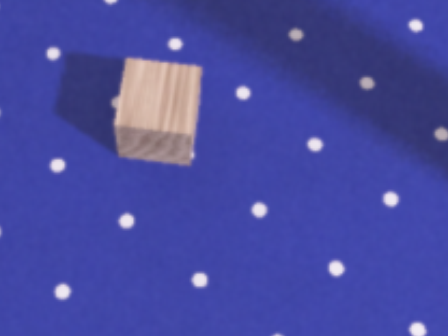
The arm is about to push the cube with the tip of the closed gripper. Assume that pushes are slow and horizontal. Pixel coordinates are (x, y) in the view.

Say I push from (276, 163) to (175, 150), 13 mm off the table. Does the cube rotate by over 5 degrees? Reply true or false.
true
